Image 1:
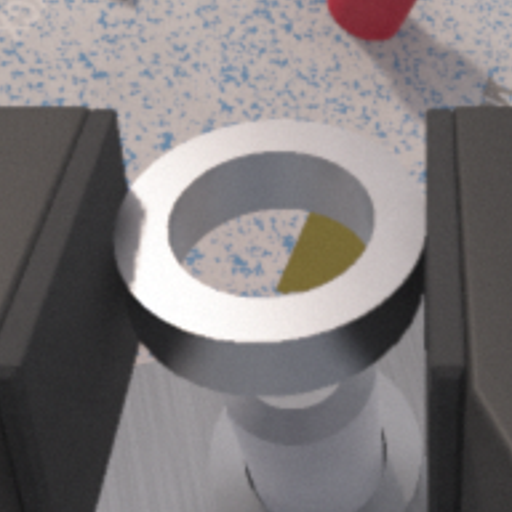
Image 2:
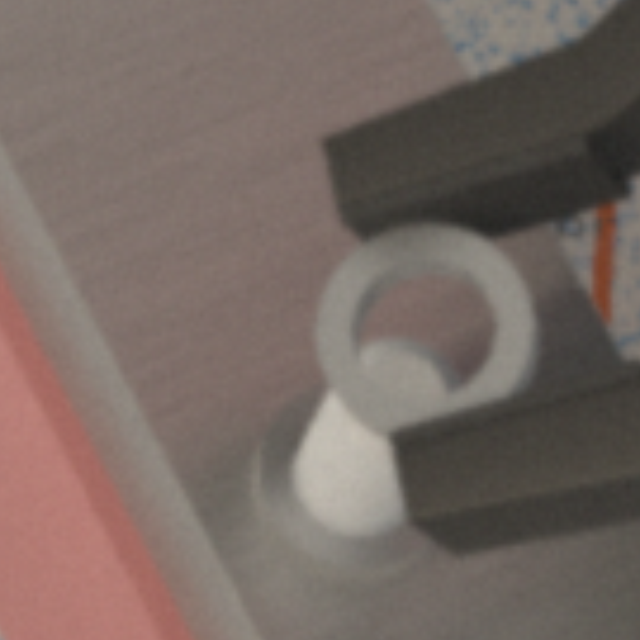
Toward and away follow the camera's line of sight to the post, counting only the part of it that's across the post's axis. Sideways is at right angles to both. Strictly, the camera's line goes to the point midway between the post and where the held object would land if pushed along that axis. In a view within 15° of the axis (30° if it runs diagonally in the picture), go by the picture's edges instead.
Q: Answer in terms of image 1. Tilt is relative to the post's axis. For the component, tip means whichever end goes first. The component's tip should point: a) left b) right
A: b
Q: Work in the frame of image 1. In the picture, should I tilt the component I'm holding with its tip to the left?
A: No
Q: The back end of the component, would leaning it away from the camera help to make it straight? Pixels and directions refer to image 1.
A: No
